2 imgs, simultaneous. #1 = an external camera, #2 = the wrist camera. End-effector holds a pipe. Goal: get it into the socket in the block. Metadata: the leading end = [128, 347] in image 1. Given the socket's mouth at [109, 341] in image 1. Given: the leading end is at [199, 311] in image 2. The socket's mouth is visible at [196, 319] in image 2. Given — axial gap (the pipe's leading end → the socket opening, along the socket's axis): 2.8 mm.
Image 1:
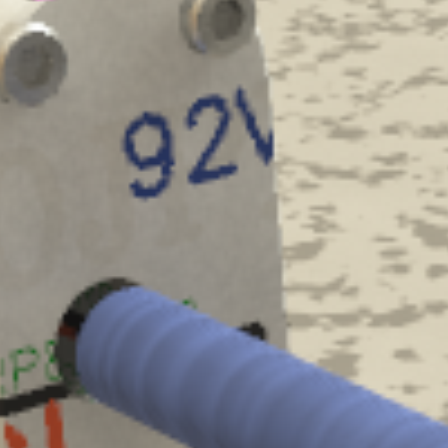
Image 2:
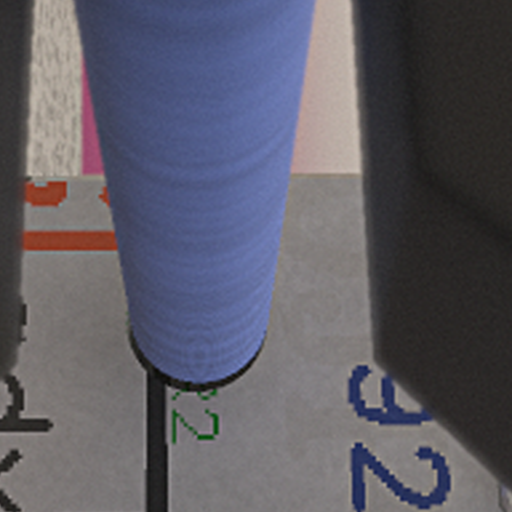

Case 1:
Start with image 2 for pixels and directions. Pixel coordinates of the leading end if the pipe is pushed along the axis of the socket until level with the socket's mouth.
[199, 319]
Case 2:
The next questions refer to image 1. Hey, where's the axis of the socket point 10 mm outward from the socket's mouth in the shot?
[179, 374]
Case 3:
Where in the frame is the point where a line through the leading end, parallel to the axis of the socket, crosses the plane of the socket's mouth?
[109, 338]
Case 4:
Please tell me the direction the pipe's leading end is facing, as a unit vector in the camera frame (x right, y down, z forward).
[-0.67, -0.35, 0.65]
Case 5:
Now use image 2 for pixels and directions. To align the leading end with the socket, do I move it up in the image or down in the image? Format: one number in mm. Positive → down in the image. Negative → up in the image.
0.0
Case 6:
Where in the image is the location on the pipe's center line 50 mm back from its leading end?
[196, 104]
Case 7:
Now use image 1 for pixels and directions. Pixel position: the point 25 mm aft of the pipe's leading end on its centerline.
[312, 435]
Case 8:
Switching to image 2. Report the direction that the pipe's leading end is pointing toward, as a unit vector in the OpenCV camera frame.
[0.01, 0.42, 0.91]
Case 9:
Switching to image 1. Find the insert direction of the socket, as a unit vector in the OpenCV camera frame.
[-0.67, -0.35, 0.66]
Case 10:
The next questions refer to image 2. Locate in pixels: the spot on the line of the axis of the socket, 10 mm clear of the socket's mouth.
[196, 290]
